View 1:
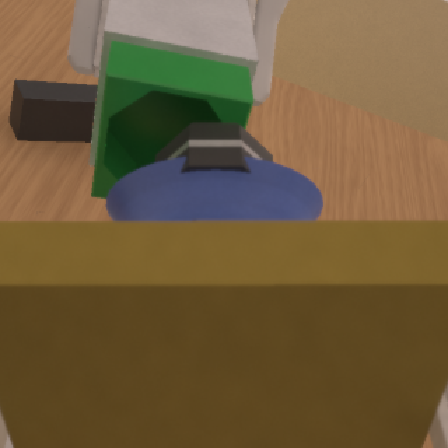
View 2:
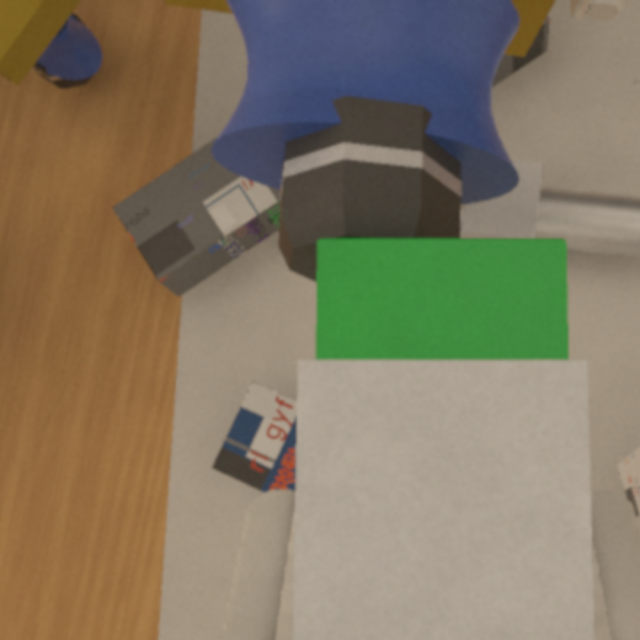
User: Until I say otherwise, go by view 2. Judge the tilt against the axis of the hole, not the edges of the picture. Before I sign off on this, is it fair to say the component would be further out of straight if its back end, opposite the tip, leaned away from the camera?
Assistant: Yes
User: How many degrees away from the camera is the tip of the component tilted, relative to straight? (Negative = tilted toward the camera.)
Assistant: -2°
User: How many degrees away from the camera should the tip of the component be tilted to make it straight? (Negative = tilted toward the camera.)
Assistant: 2°
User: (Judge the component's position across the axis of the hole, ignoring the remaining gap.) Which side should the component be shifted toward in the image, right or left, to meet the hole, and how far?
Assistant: Right, 8.4 mm
